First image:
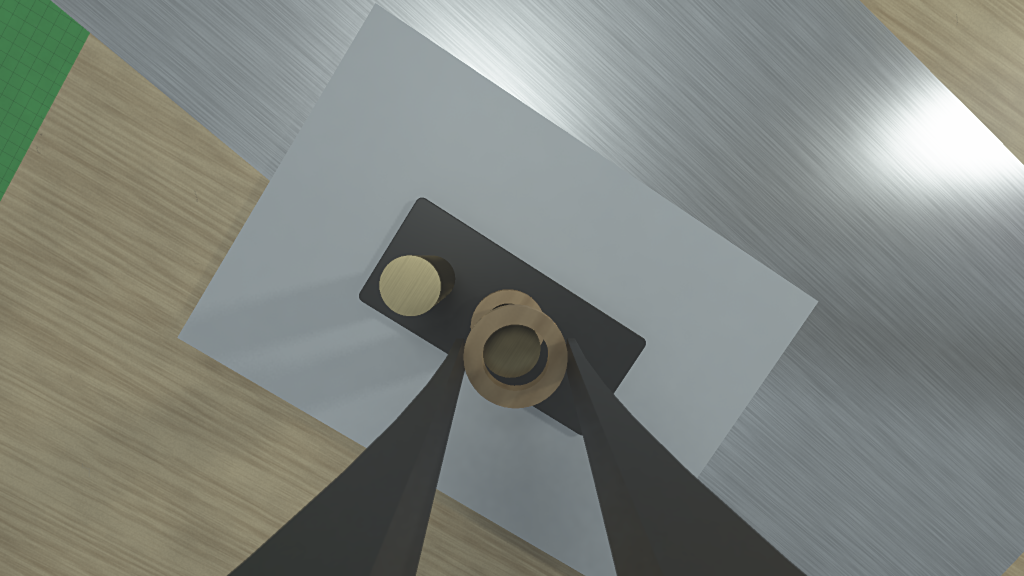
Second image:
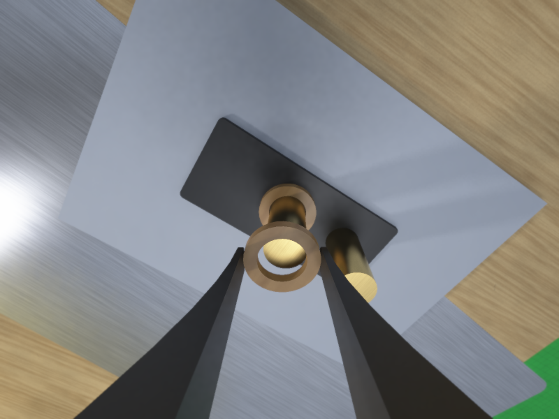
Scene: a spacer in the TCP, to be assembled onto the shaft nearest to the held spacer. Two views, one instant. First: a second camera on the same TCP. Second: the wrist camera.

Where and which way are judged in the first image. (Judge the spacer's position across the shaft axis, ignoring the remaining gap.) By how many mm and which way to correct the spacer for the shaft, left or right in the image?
1.3 mm left
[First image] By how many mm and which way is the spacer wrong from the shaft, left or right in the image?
1.3 mm right
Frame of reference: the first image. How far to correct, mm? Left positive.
1.3 mm
